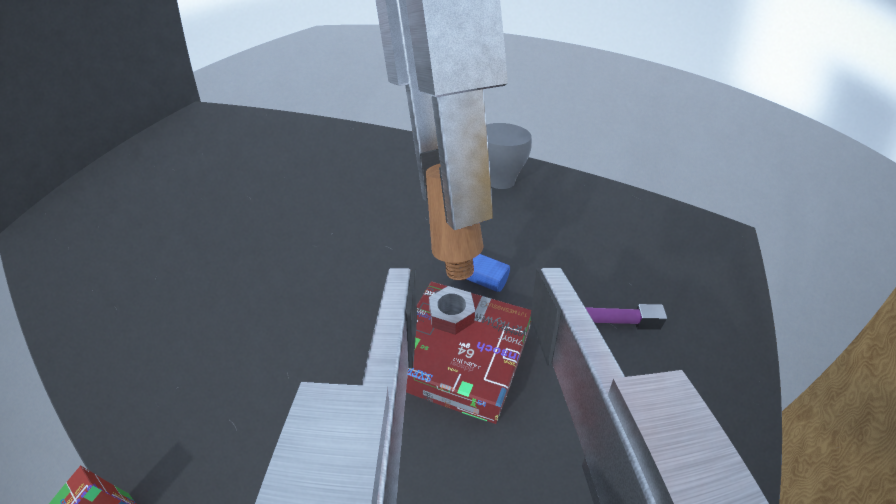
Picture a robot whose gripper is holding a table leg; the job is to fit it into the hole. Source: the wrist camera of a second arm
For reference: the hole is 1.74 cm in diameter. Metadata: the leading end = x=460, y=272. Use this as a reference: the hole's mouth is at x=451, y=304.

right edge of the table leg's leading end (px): x=473, y=271
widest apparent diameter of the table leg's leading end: 26 px
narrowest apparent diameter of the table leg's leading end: 15 px
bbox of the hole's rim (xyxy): [437, 293, 466, 315]
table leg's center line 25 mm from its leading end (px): x=455, y=234
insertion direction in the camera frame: [0.02, 0.75, 0.66]
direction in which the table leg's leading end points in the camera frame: [0.12, 0.84, 0.53]
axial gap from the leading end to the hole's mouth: 24.8 mm
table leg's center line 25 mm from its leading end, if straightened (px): x=461, y=238
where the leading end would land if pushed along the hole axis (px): x=459, y=301
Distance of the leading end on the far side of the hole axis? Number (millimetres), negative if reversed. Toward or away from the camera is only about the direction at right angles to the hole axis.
2.2
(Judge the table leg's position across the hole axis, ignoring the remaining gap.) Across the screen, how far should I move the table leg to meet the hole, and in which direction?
4.6 mm to the left
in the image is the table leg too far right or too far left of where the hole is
too far right
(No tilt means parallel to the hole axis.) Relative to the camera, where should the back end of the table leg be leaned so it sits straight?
Toward the camera
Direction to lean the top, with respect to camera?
Toward the camera.
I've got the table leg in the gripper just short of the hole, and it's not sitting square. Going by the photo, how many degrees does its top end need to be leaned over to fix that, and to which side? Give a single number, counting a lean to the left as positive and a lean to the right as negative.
-6.4°
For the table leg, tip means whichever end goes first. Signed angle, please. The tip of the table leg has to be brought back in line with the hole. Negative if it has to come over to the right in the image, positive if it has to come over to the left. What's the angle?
6.4°
